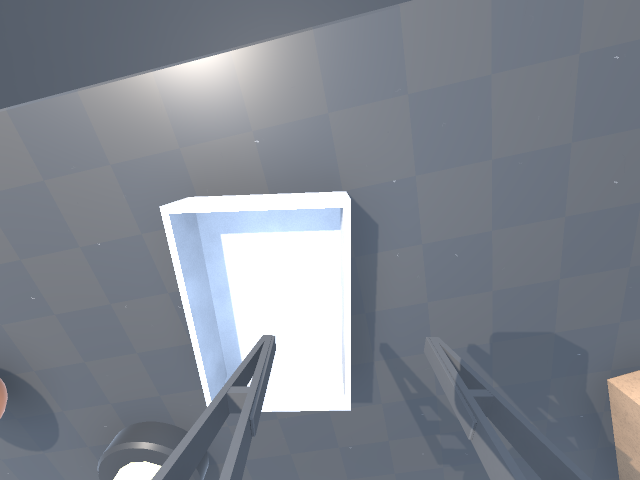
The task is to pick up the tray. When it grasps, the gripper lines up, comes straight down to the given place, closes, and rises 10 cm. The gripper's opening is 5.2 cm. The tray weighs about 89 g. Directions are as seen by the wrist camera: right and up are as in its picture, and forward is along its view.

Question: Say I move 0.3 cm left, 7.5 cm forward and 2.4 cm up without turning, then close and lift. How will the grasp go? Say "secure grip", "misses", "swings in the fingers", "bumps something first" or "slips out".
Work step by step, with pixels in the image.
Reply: Open fingertips: [291, 258] and [372, 259]
Their height above the table: 1.2 cm
Way in: clear.
The fingers overlap it by 2.0 cm from their tips.
Width at the pads: 0.4 cm
Once gripped, the pads press on it head-on.
Weight: about 89 g
Center of mass: [274, 303], 5.8 cm horizontally from the middle of where it's gripped
The pads can hold that.
Answer: secure grip
